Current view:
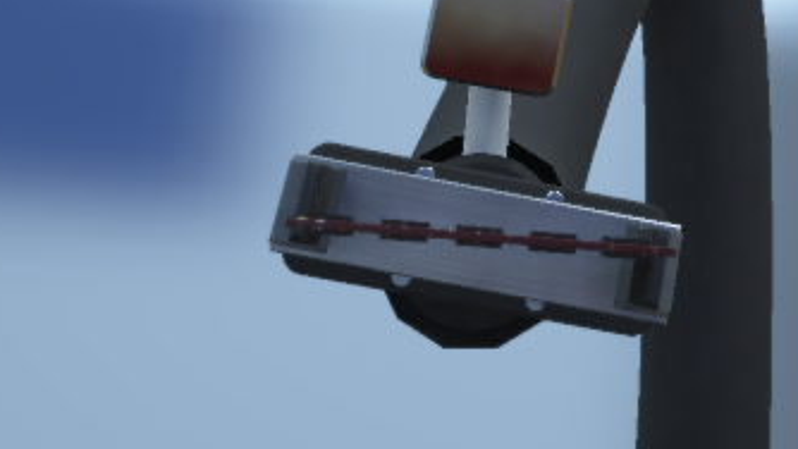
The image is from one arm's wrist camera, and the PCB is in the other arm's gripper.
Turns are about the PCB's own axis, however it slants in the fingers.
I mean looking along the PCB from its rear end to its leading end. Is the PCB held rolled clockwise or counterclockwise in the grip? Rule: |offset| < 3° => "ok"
Clockwise
